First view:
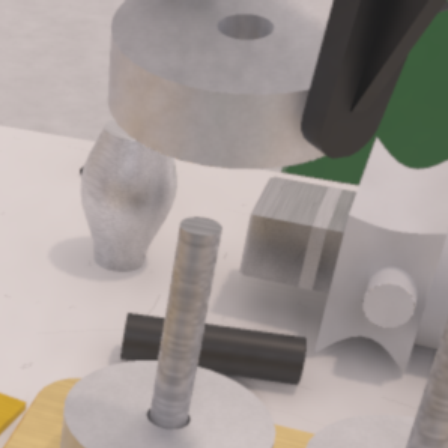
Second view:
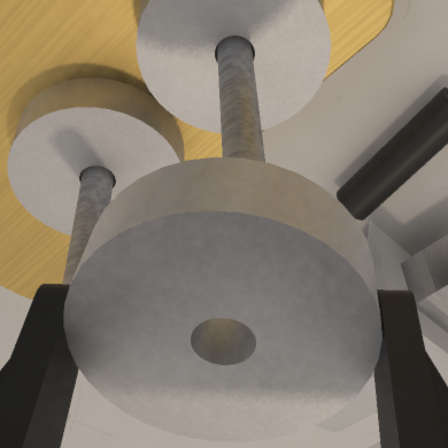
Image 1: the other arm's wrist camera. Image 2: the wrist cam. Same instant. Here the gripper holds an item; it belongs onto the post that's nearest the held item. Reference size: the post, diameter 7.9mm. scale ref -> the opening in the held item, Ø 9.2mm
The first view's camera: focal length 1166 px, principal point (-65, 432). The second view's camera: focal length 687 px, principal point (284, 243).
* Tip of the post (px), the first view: (201, 226)
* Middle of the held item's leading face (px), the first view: (235, 100)
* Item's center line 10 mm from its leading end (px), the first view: (243, 46)
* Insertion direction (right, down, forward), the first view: [-0.02, 0.81, 0.59]
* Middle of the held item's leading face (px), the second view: (231, 280)
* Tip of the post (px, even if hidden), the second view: (245, 176)
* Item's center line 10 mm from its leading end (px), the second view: (225, 325)
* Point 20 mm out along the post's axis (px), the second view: (251, 254)
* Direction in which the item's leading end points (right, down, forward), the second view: [0.02, -0.60, 0.80]
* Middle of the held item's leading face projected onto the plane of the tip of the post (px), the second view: (225, 177)
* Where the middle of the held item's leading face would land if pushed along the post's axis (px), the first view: (212, 233)
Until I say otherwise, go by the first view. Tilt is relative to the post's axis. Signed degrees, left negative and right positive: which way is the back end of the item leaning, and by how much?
-2°
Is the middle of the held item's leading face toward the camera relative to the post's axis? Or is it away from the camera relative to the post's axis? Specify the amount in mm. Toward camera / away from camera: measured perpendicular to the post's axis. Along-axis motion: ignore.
3 mm toward
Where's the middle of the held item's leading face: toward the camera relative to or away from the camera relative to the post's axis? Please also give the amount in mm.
3 mm toward
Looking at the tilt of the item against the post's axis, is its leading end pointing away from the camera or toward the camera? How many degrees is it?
10° away
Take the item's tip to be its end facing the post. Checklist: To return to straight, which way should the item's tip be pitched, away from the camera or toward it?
The tip should be pitched 10° toward the camera.
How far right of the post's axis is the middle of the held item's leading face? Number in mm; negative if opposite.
2
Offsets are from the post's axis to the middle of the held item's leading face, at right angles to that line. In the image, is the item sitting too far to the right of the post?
Yes
